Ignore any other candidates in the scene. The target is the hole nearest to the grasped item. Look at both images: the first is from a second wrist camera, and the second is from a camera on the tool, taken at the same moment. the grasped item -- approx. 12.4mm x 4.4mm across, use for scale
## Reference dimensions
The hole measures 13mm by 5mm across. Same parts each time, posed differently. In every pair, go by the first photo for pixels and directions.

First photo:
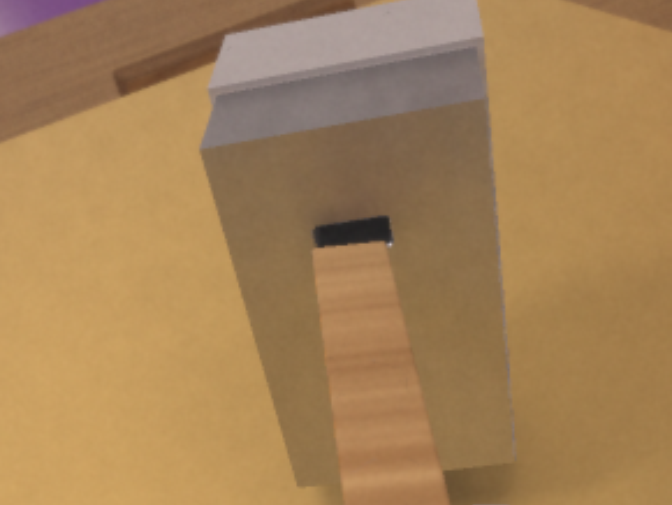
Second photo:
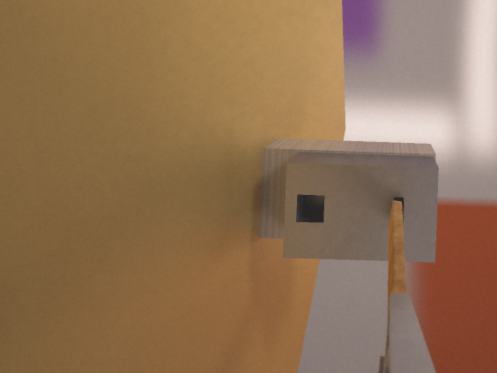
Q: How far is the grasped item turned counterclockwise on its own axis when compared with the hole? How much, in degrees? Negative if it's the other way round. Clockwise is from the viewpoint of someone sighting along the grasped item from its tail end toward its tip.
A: -7

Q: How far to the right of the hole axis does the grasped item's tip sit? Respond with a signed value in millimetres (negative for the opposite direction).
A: -0.4

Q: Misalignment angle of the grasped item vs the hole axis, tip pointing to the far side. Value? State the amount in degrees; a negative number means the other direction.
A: 2

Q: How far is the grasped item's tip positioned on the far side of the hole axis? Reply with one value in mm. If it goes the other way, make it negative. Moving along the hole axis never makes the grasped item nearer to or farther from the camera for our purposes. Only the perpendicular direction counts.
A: 1.6

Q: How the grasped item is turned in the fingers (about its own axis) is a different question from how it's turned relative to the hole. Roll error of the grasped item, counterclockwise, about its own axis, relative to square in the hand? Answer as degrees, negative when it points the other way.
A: 0
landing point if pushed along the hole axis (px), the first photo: (349, 244)

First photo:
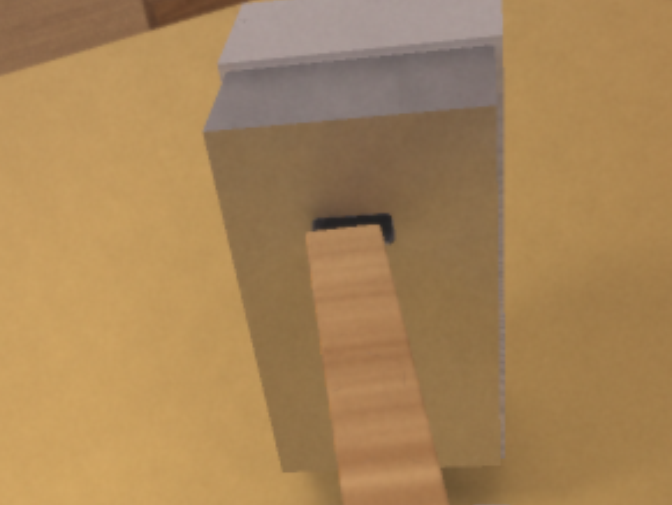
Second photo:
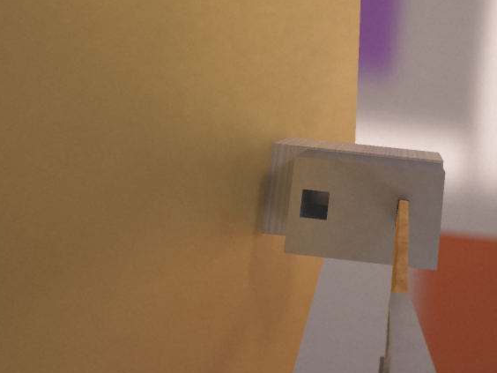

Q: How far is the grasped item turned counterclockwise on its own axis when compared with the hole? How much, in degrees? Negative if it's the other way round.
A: -3

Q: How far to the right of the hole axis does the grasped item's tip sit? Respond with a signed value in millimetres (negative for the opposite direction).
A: -1.4

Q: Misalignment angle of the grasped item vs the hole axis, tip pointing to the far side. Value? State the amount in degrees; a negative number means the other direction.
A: 3

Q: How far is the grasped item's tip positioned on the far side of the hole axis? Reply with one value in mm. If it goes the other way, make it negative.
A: 0.4

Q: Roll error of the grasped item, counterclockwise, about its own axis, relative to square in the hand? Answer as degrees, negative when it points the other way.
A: 0
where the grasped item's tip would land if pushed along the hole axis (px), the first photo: (344, 232)

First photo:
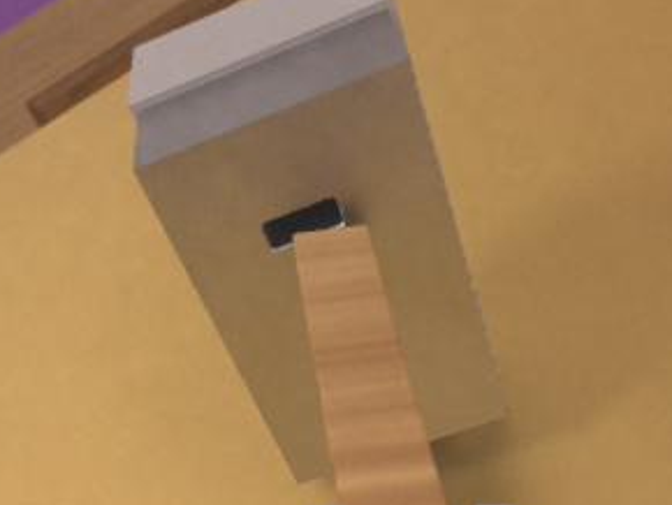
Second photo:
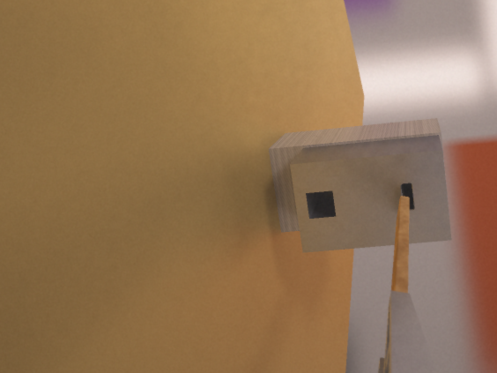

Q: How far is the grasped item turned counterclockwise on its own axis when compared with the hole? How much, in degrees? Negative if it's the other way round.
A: -15

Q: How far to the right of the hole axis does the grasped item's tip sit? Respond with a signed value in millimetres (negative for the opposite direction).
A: 4.1

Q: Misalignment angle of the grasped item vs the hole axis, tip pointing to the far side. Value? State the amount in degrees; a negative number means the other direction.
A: 0

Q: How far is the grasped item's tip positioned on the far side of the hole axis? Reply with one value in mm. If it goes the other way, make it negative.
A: 1.9

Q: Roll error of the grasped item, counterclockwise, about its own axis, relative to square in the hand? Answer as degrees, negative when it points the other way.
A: 0
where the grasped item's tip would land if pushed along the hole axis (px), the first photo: (328, 230)

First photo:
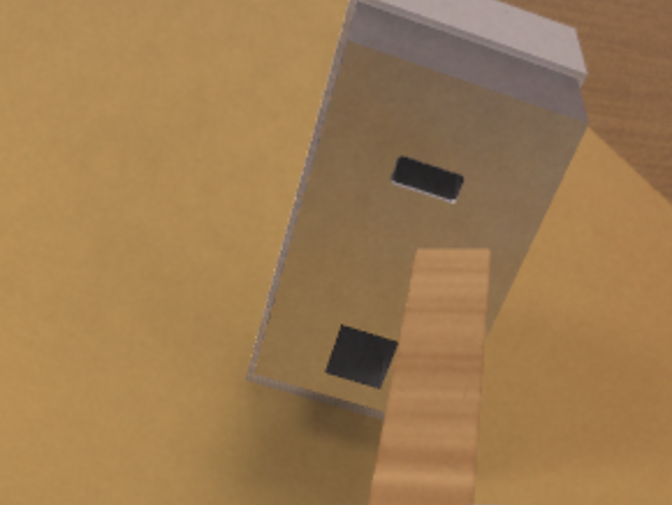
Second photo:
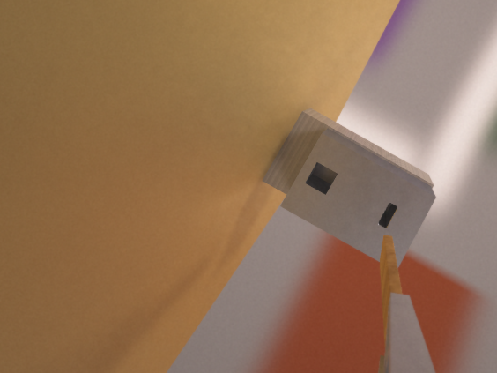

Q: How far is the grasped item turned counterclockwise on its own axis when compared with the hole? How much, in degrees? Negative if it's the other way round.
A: 20

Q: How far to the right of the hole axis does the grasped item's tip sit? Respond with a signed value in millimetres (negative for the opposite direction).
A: 4.8

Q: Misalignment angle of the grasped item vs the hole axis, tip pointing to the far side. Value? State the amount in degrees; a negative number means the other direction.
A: 1

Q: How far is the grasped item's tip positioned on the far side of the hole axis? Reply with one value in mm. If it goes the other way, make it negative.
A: 0.4

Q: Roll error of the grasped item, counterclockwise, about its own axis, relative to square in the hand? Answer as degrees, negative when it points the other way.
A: 0
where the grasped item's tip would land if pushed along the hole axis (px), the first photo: (453, 181)

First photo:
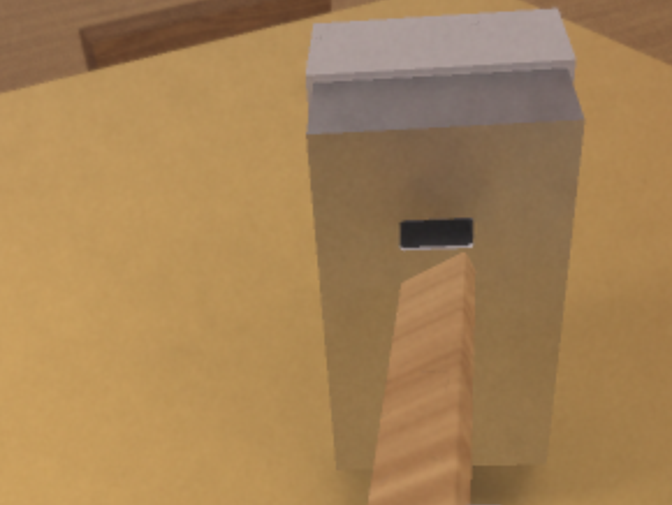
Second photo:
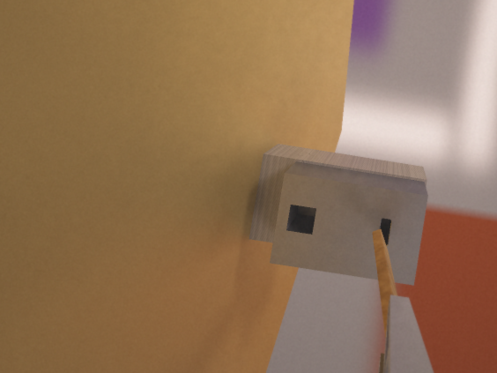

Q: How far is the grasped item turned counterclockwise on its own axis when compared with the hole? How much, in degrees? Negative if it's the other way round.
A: 27

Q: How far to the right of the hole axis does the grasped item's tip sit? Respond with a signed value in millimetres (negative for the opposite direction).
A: -0.2

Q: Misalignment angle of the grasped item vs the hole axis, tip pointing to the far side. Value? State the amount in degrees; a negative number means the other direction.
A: 6

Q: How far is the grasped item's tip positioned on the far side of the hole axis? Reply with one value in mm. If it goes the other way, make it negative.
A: 1.7

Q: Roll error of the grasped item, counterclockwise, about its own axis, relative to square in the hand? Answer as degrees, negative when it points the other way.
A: 27
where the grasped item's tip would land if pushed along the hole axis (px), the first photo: (435, 243)

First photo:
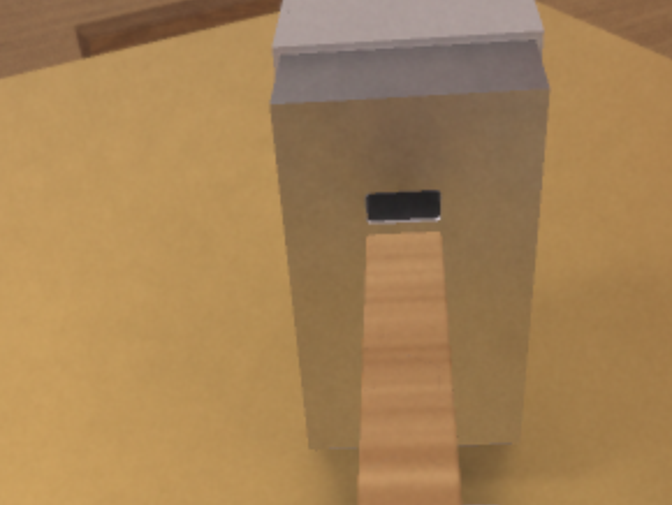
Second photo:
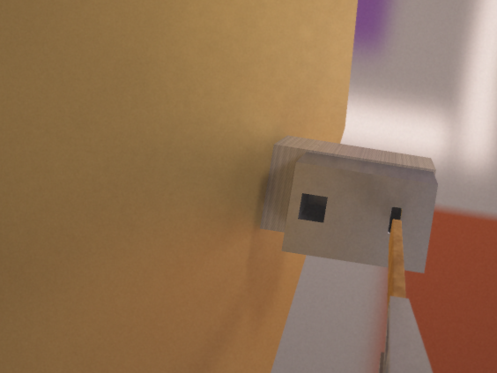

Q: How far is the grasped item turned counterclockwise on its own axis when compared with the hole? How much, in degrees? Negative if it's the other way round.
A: 0

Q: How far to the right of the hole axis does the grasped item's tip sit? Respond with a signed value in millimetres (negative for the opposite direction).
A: 0.0

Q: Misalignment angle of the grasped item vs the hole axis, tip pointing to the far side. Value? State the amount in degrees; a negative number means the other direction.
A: 0

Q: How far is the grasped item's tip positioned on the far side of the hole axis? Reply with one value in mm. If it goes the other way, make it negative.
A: 0.0

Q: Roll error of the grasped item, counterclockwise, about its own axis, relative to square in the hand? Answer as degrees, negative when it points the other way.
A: 0
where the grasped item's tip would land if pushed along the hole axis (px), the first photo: (403, 207)
